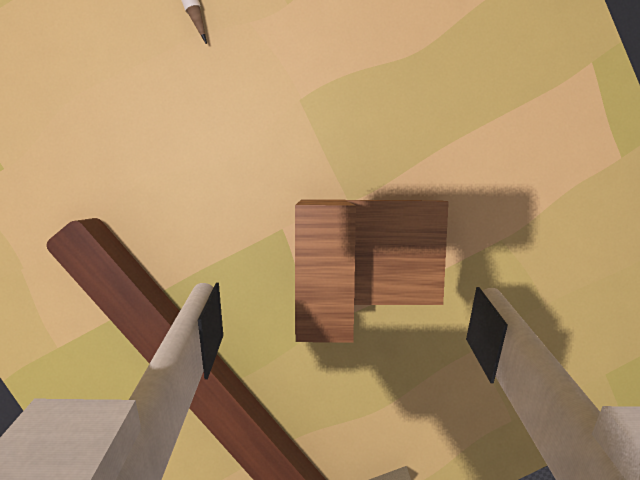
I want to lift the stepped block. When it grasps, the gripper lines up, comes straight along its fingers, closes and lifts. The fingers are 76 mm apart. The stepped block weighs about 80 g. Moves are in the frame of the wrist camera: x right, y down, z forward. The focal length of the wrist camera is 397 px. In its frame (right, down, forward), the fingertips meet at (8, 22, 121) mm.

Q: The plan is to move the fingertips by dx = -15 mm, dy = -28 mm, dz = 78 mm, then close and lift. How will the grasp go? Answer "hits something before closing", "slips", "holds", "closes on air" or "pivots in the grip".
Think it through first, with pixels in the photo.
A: Open fingertips: (230, 226) and (382, 229)
Their height above the table: 26 mm
Way in: clear.
The fingers overlap it by 45 mm from their tips.
Width at the pads: 24 mm
Once gripped, the pads press on it head-on.
Weight: about 80 g
Center of mass: (348, 257)
The pads can hold that.
Answer: holds

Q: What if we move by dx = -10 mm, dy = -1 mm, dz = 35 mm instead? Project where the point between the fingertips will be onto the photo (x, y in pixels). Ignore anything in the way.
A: (314, 293)

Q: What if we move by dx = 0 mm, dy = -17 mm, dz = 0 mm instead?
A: (346, 255)

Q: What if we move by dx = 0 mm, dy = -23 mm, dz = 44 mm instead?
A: (339, 237)

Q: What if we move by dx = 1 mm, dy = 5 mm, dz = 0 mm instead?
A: (350, 326)
